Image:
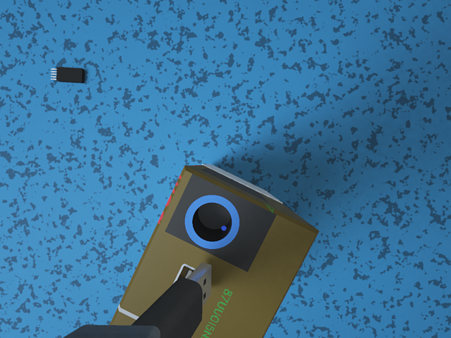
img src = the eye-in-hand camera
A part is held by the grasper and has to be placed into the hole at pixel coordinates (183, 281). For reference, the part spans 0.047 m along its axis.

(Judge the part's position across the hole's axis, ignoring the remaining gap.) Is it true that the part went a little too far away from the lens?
No
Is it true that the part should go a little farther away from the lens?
Yes
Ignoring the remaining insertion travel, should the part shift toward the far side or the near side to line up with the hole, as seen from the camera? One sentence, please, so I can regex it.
It should shift toward the far side.
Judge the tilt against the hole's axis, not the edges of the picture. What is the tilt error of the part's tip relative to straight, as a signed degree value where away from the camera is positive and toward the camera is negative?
-7°
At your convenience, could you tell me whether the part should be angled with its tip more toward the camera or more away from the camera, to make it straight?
Away
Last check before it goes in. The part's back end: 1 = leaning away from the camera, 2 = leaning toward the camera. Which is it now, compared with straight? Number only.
1
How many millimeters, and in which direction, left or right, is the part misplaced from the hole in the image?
8.6 mm, right
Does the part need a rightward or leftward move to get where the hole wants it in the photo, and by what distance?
Leftward, 8.6 mm
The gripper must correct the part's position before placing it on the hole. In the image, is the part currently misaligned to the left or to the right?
To the right
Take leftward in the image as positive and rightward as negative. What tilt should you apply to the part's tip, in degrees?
19°
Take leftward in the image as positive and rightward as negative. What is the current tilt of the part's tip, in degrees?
-19°
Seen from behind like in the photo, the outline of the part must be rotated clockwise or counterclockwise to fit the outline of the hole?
clockwise
